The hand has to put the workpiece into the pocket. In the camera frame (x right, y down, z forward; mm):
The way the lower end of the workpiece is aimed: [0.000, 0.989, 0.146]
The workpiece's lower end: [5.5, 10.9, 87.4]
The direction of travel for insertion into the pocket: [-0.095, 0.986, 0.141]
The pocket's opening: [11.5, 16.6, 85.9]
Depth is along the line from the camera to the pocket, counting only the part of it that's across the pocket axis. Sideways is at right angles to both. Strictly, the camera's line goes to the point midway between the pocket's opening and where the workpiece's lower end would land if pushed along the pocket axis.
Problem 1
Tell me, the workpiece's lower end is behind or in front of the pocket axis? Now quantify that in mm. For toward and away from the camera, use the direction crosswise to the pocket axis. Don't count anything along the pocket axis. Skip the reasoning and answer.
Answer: 1.4 mm behind
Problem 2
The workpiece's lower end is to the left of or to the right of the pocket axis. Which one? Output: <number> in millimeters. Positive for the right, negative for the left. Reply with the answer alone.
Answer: -6.7
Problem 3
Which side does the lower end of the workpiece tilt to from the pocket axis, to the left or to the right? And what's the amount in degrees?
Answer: 5 deg right
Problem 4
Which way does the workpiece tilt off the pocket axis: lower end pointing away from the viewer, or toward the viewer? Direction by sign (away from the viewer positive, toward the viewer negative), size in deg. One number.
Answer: 1
